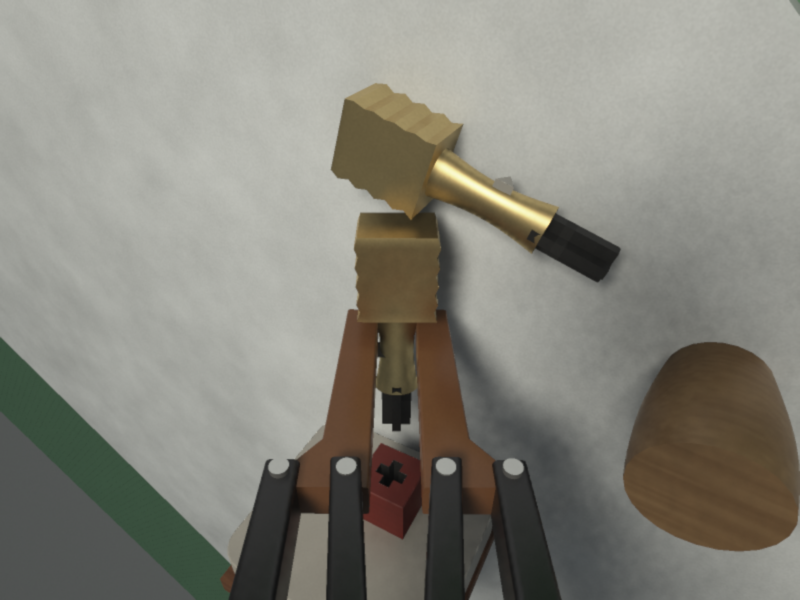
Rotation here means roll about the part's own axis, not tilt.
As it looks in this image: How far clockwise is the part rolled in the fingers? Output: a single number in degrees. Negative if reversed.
0

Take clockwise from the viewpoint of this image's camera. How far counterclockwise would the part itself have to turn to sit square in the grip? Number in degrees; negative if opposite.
0
